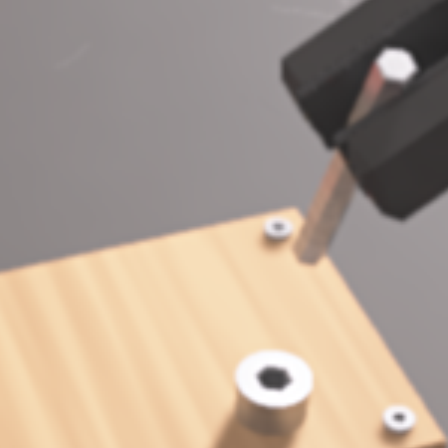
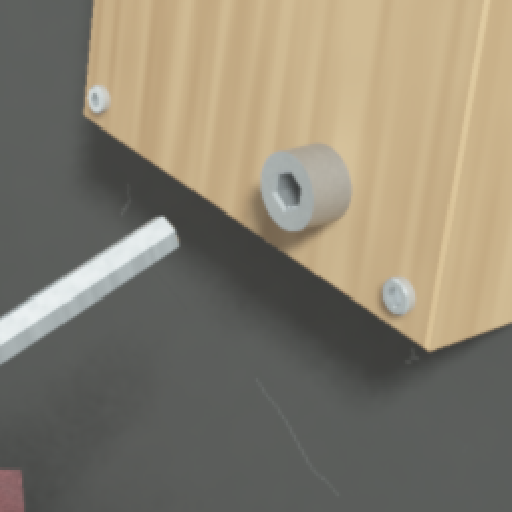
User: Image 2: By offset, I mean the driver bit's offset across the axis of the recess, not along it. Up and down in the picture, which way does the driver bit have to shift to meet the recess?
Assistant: Up

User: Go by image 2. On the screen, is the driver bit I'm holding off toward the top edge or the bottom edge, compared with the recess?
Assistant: bottom

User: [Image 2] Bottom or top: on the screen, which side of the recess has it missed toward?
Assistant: bottom

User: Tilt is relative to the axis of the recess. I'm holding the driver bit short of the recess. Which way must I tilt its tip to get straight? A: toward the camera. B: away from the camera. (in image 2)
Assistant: B

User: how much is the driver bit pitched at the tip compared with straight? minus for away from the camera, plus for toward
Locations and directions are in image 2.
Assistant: +11°

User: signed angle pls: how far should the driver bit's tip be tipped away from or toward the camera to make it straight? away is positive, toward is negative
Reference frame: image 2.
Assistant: +11°

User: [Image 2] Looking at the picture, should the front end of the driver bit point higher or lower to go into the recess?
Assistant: lower

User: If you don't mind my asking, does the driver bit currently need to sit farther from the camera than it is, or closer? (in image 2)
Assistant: farther

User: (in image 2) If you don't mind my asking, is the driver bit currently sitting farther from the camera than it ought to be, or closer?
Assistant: closer
